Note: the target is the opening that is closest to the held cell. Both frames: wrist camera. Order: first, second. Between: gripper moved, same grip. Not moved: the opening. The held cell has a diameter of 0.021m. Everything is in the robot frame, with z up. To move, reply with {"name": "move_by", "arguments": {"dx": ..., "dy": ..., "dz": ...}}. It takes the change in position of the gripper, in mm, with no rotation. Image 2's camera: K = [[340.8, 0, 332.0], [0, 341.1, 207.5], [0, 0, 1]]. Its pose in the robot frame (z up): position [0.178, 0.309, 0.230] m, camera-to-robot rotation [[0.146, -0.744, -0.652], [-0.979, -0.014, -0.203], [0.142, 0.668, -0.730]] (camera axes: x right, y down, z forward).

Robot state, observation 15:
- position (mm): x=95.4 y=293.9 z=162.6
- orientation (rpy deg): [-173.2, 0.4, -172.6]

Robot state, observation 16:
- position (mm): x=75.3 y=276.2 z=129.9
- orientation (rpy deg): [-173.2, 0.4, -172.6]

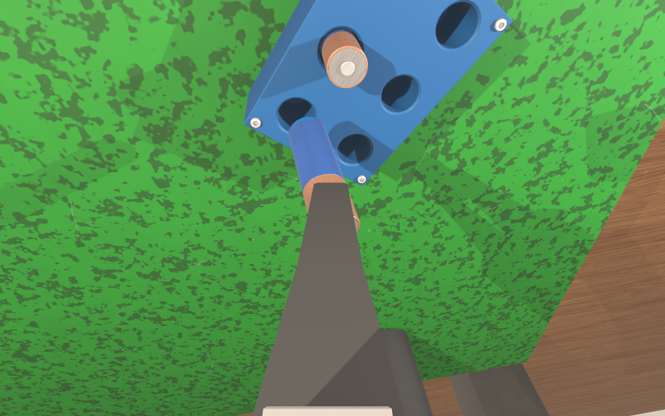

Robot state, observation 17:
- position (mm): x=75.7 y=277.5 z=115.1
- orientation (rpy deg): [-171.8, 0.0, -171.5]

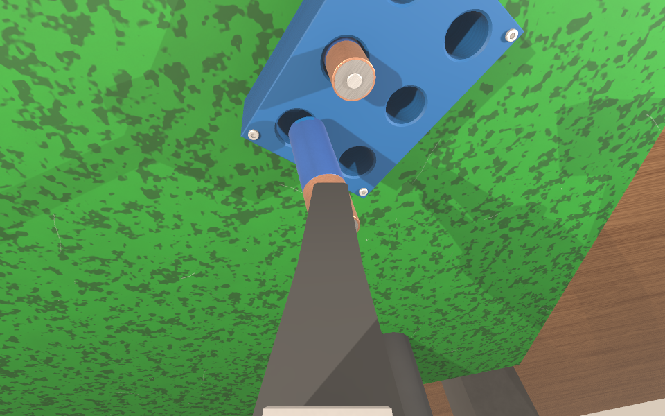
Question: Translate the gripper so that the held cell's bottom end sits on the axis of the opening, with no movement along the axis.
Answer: {"name": "move_by", "arguments": {"dx": -4.7, "dy": 4.5, "dz": 0.0}}

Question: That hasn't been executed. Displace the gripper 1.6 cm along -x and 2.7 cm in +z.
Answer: {"name": "move_by", "arguments": {"dx": -16.0, "dy": 0.0, "dz": 27.0}}

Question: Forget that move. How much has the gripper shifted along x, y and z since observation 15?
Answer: x=-19.7 y=-16.4 z=-47.5
